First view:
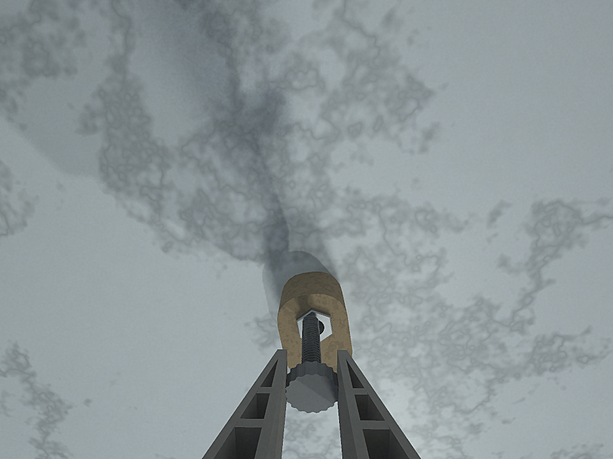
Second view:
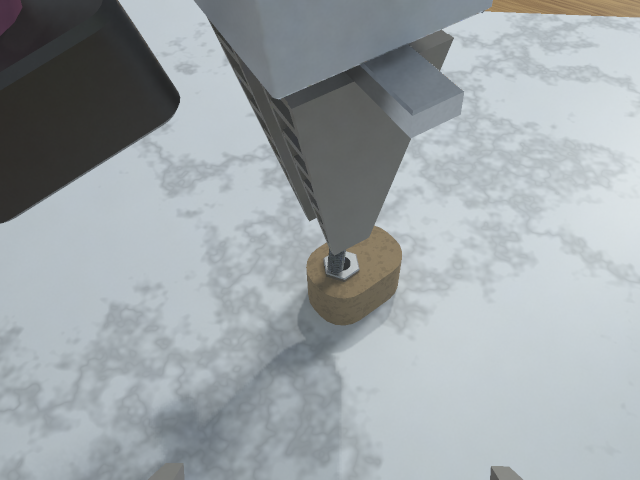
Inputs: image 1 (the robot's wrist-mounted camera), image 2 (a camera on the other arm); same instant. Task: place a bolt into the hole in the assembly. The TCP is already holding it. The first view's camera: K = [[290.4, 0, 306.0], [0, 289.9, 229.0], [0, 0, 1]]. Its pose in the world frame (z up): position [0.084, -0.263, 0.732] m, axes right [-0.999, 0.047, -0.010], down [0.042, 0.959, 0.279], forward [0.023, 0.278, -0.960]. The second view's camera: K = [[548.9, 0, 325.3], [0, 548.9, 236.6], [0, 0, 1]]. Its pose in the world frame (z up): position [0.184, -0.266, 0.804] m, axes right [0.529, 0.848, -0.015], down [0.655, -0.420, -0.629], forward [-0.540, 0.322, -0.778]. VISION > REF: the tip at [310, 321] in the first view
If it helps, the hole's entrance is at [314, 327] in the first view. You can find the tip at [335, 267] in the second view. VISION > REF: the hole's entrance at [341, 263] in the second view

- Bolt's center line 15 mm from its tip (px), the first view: [311, 355]
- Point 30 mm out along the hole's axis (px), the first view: [316, 397]
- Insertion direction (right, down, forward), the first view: [0.01, -0.28, 0.96]
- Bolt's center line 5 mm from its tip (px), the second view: [336, 258]
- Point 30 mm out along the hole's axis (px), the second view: [342, 208]
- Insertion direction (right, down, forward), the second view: [0.02, 0.63, 0.78]
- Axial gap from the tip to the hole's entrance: 2 mm
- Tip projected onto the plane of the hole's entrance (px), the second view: [335, 270]
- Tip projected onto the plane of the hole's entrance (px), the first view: [310, 319]
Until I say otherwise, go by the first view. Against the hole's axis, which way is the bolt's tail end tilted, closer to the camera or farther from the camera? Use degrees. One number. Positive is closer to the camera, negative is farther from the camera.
-6
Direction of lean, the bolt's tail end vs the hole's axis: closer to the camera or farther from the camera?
Farther
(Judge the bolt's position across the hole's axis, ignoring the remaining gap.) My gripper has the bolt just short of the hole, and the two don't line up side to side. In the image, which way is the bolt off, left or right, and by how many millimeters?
Left, 1 mm
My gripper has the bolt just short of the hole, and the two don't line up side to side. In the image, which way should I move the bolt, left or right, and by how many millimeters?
Right, 1 mm
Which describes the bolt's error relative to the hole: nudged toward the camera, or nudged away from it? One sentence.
It's nudged toward the camera.
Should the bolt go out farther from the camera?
Yes
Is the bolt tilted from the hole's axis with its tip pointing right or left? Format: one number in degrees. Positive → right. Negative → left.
-1
